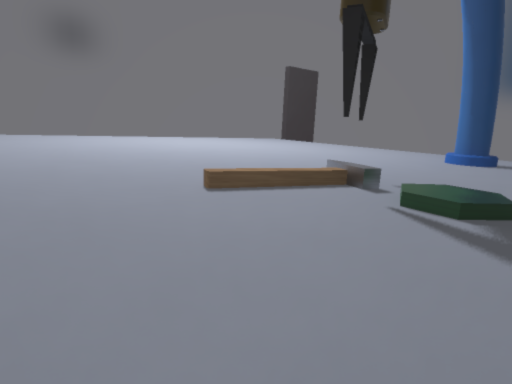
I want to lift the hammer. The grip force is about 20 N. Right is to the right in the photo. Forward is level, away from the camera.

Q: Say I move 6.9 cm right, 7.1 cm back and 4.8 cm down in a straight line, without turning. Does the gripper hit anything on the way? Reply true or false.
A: false
